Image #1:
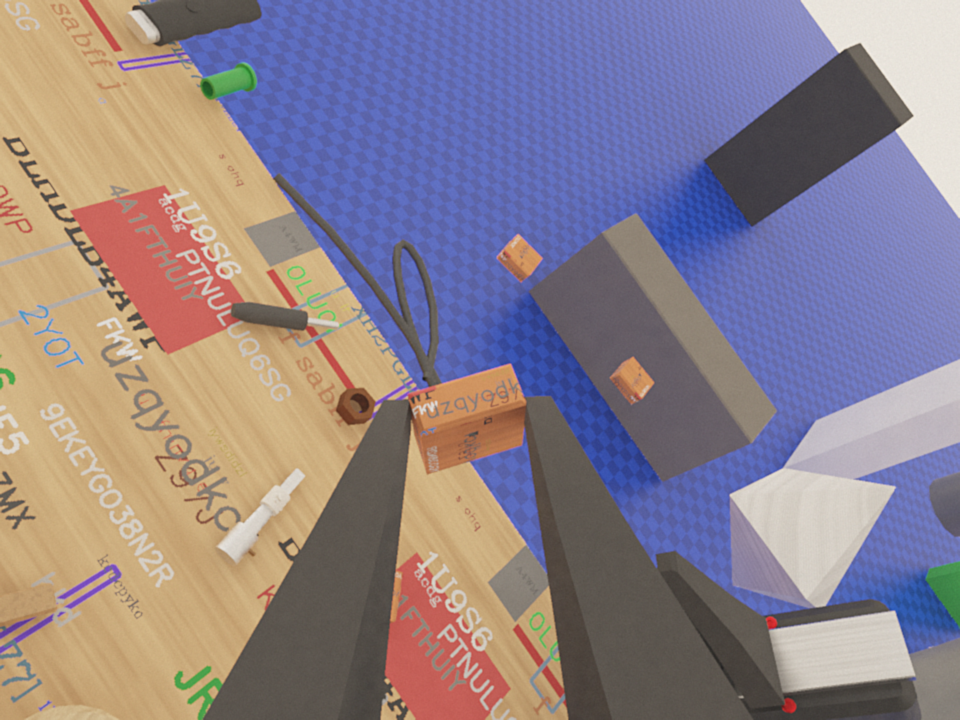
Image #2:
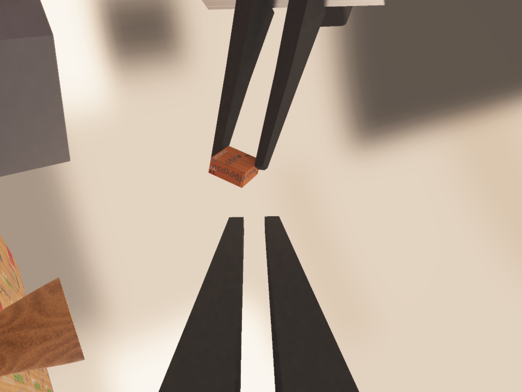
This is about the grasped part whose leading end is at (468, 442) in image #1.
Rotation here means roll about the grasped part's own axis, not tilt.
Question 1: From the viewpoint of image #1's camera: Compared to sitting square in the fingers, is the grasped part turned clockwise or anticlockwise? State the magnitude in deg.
Anticlockwise, 17°
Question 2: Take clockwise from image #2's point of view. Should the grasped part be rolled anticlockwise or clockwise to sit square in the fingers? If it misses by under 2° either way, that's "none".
Anticlockwise
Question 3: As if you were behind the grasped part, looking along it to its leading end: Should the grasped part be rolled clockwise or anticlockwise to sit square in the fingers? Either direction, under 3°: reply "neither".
Clockwise
